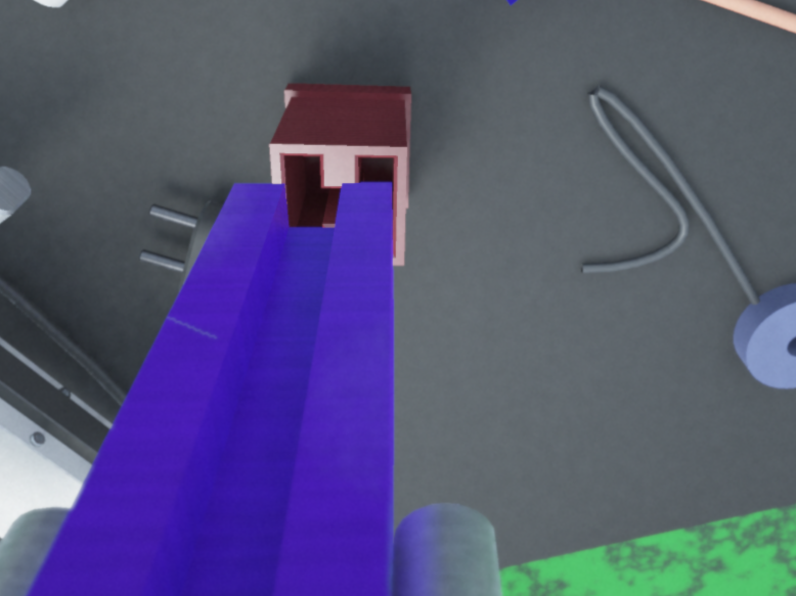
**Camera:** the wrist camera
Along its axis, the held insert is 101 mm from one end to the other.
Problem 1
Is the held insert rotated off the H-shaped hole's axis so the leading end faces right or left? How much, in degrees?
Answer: 0 degrees
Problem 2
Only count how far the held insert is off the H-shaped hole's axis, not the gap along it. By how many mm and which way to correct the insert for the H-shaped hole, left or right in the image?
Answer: 3.2 mm right
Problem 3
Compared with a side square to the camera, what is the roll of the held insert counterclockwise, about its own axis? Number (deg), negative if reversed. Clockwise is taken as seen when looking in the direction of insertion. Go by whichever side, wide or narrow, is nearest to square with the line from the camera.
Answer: 13
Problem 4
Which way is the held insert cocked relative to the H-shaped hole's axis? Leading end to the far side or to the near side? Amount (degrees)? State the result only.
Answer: 0 degrees
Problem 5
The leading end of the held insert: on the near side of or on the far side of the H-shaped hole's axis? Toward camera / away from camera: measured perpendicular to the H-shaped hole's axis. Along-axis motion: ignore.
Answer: Near side
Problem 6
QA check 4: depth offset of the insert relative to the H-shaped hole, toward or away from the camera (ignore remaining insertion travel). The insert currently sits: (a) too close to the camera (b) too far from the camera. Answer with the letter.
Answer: a
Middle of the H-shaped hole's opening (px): (340, 207)
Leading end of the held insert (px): (319, 248)
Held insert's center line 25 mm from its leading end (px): (305, 318)
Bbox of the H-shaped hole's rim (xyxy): [284, 156, 394, 254]
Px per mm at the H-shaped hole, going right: 3.6
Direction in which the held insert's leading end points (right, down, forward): [-0.05, -0.48, 0.88]
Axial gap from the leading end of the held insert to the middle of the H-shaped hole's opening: 56.6 mm
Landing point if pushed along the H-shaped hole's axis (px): (338, 150)
